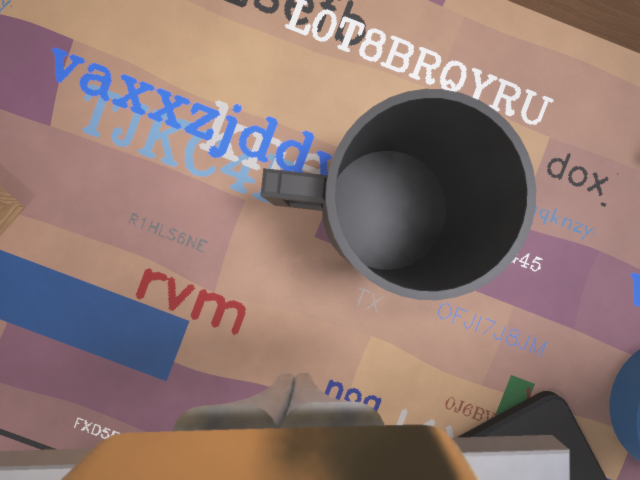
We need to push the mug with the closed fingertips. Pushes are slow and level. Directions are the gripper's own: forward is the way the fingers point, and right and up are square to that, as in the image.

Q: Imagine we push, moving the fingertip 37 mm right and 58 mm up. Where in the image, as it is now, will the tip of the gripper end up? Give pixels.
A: (384, 236)

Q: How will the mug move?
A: It slides along with almost no turn.
